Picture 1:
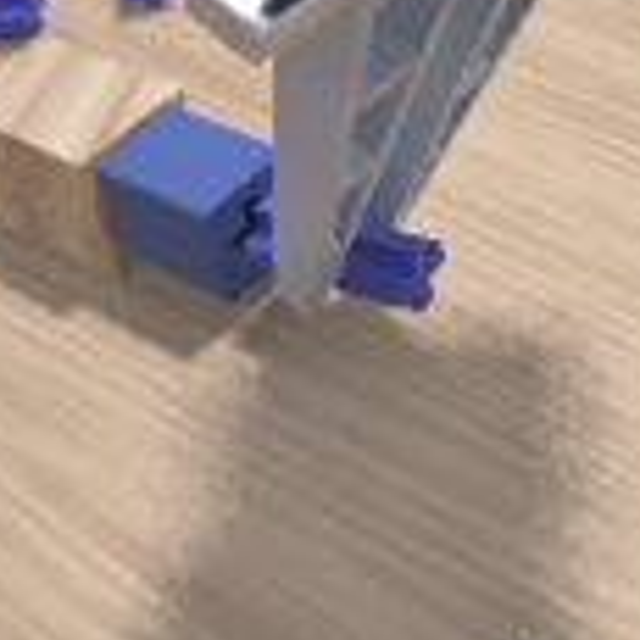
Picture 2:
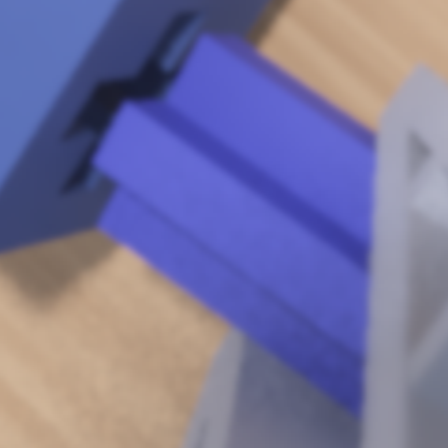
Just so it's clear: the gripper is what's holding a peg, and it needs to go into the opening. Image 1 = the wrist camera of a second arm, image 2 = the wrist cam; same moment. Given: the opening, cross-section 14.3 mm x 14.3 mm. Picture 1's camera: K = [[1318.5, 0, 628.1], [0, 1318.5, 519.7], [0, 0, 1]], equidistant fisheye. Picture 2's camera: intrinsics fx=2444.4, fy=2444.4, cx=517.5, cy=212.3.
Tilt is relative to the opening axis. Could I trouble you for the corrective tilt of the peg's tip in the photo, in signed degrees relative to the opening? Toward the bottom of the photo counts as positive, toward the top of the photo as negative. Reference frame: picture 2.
-4°
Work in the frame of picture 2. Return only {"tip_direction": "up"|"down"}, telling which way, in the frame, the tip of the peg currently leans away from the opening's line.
{"tip_direction": "down"}
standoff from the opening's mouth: 2.8 mm
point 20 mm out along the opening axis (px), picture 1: (338, 263)
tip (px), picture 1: (269, 231)
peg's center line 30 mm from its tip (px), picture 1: (402, 269)
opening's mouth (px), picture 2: (132, 103)
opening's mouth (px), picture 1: (258, 227)
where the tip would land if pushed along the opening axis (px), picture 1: (258, 227)
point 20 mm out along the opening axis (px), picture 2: (375, 301)
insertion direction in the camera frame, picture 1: [-0.85, -0.43, 0.30]
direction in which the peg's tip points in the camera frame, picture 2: [-0.79, -0.55, 0.27]
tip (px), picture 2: (166, 130)
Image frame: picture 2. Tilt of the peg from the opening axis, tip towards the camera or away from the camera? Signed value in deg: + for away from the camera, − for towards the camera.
+6
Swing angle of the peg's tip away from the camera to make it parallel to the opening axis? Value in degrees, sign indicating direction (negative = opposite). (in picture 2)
-6
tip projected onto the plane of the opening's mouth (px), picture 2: (132, 102)
